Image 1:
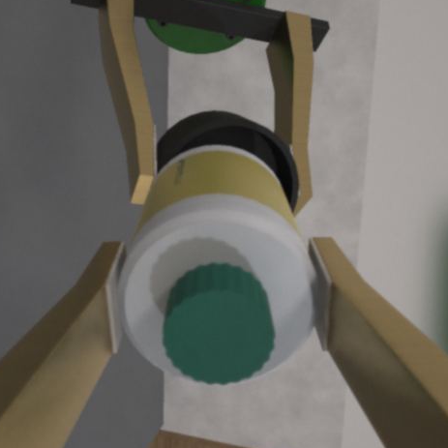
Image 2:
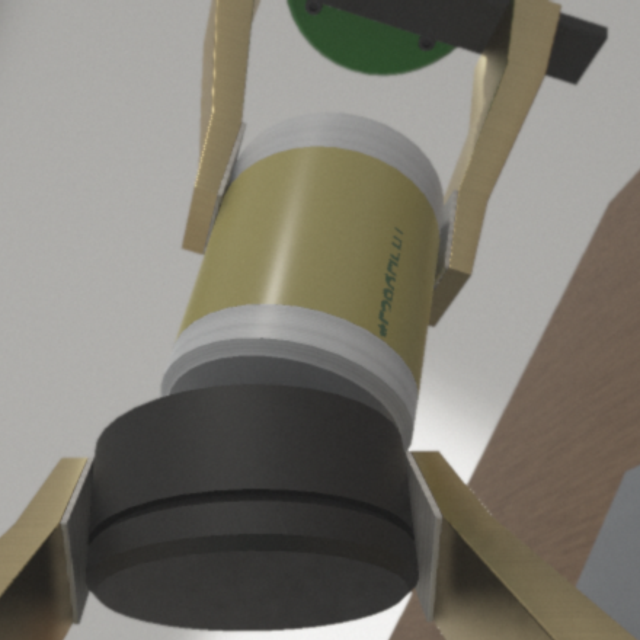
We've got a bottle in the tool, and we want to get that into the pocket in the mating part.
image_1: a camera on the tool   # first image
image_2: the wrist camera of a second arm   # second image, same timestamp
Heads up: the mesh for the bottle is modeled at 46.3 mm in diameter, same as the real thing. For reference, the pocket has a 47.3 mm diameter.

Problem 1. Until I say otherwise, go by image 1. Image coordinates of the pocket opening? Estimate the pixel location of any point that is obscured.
(228, 194)
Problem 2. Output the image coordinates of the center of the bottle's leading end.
(215, 211)
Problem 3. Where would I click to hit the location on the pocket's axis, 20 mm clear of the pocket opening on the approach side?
(246, 211)
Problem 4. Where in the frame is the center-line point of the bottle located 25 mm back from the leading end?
(216, 242)
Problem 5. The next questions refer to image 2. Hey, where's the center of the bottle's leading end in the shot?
(280, 429)
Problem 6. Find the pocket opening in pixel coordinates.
(247, 460)
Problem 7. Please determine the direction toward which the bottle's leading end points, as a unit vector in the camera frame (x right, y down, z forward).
[-0.24, 0.83, -0.50]
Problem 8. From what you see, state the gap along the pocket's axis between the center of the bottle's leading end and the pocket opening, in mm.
8
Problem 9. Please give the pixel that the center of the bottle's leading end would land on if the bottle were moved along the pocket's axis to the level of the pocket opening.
(282, 470)
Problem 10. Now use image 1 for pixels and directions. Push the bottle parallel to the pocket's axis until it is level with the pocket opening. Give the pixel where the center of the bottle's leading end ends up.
(209, 204)
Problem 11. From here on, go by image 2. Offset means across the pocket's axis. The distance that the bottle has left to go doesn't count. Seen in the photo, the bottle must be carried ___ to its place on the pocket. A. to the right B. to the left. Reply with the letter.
B
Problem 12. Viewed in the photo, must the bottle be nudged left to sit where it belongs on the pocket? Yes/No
Yes
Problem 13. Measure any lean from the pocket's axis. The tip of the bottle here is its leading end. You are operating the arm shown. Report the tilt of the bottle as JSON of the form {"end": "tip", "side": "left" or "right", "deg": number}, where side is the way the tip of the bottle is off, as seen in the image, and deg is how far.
{"end": "tip", "side": "left", "deg": 13.4}
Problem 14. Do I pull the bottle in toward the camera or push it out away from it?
Pull it in toward the camera, 5 mm.
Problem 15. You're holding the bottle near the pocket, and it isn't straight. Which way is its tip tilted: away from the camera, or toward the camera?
toward
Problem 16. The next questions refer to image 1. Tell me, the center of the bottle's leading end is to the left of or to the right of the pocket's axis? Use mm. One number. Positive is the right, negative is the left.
-7
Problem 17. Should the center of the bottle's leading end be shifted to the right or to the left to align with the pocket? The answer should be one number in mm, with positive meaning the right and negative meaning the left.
7
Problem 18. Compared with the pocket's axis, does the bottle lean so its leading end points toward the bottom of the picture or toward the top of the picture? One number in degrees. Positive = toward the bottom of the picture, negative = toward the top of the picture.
-3.1
